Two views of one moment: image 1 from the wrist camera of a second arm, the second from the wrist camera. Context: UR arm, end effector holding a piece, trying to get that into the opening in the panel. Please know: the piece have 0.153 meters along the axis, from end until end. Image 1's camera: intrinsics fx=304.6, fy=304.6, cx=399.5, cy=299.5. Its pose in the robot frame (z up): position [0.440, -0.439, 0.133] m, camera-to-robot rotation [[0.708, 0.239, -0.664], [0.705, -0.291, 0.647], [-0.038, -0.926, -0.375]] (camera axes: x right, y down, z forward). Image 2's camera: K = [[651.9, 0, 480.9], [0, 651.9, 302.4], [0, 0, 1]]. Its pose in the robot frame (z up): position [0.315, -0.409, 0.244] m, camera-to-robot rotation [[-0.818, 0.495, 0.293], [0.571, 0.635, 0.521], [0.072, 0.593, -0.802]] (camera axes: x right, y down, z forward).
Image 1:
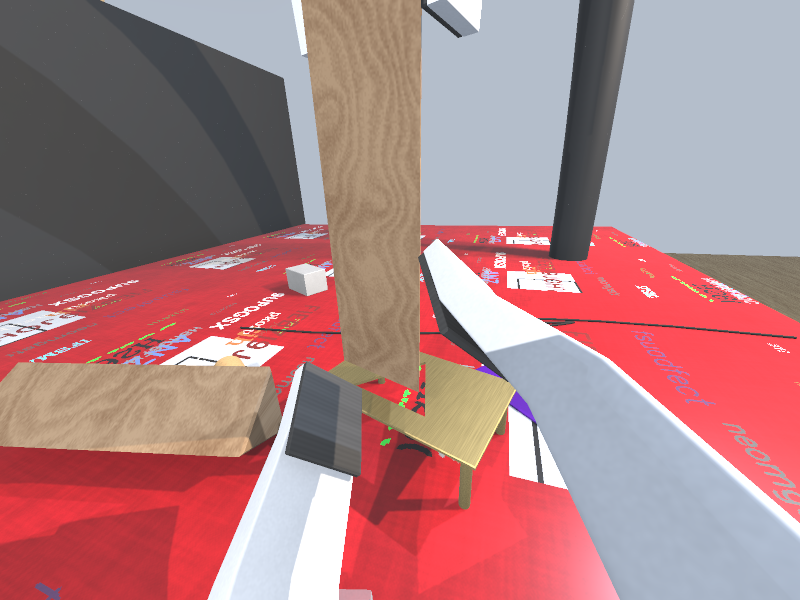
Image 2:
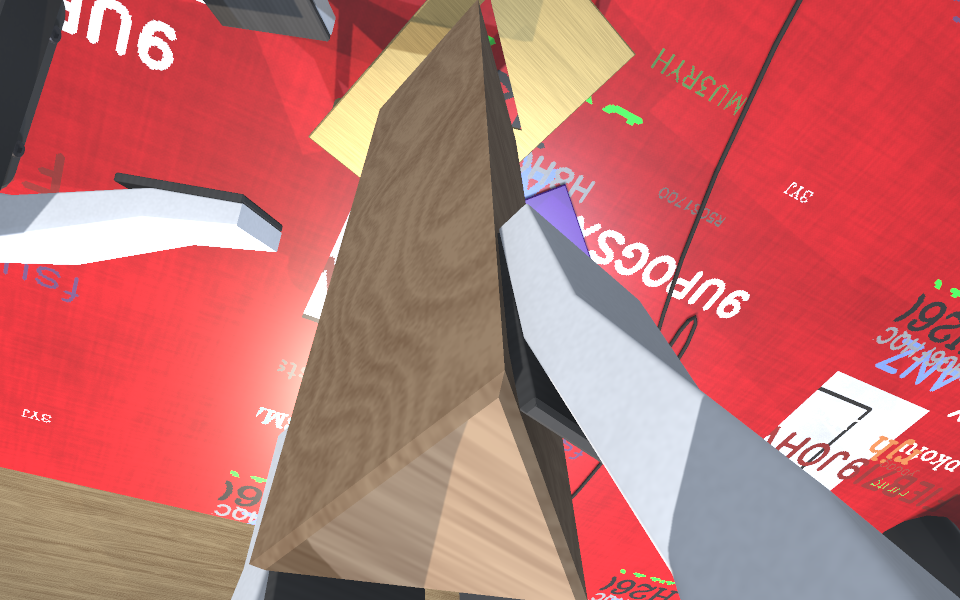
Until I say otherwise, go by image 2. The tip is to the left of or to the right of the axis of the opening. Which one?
left
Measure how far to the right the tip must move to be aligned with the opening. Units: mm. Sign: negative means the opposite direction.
3.5
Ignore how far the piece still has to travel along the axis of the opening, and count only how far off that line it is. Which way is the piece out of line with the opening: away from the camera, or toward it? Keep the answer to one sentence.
It is out of line toward the camera.
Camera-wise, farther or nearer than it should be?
Nearer
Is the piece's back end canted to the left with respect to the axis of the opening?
yes
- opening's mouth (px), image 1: [400, 385]
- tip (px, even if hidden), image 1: [394, 363]
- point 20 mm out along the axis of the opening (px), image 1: [399, 352]
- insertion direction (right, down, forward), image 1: [0.04, 0.93, 0.37]
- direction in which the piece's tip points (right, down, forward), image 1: [0.02, 0.91, 0.42]
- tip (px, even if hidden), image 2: [458, 84]
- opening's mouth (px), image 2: [468, 78]
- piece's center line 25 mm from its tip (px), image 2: [457, 115]
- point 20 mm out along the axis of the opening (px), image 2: [472, 99]
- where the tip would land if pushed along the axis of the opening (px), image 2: [455, 67]
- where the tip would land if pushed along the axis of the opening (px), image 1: [395, 391]
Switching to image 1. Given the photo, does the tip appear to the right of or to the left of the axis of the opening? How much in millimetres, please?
2.8 mm left
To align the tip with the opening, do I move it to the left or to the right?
right
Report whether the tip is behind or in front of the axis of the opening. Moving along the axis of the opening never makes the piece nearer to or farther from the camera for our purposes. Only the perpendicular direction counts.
in front
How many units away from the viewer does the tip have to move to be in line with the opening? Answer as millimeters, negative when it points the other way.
4.5
